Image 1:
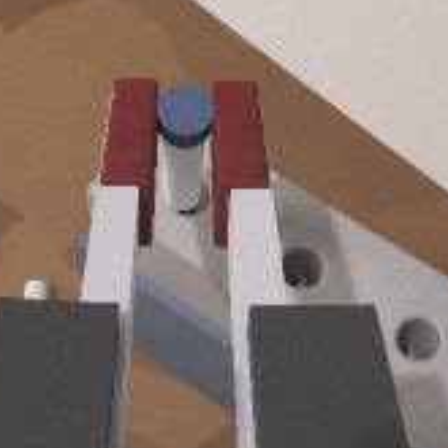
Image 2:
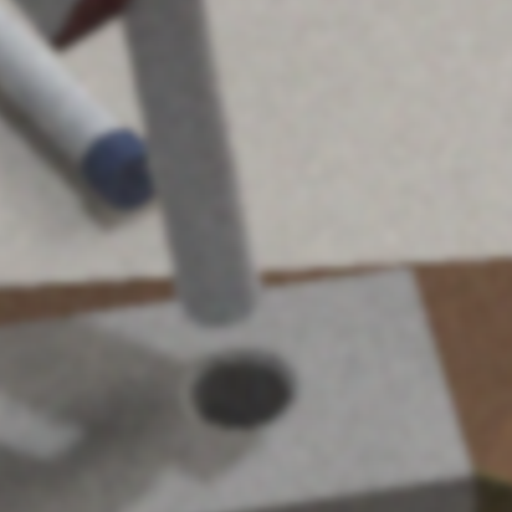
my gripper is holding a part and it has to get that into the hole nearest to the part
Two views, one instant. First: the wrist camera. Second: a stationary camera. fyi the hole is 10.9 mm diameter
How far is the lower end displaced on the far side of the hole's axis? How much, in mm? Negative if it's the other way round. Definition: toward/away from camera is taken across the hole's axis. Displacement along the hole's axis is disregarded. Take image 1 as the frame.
-4
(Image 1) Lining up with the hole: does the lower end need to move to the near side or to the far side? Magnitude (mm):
4 mm to the far side
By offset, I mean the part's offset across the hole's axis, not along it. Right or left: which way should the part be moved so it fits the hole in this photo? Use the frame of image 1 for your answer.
right
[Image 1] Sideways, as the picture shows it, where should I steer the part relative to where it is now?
Further right
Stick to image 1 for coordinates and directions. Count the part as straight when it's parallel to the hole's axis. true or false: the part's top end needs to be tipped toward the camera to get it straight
false
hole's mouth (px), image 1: (189, 194)
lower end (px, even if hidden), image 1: (181, 195)
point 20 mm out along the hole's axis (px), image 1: (191, 159)
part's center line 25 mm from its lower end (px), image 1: (183, 162)
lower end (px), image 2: (221, 305)
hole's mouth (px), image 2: (239, 388)
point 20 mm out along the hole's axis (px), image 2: (228, 249)
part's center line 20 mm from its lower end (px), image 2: (191, 150)
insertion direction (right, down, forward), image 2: [-0.06, 0.68, 0.73]
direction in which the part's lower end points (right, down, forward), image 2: [0.05, 0.74, 0.67]
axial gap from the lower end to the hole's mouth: 8 mm
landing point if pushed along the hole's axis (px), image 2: (226, 361)
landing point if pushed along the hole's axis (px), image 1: (181, 208)
